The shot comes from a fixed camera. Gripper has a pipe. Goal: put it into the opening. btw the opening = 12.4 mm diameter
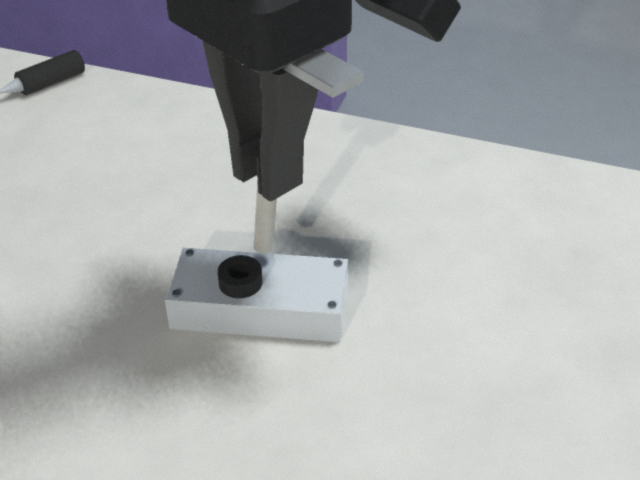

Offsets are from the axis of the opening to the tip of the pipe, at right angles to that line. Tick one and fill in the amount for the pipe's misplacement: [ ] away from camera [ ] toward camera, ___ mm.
Away from camera, 17.3 mm
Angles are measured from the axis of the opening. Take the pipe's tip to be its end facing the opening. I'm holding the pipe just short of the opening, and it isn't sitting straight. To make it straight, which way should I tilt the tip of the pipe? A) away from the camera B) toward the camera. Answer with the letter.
B
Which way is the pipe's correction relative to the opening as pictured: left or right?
Left
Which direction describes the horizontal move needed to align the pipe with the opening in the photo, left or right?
Left
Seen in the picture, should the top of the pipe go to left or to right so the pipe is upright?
left
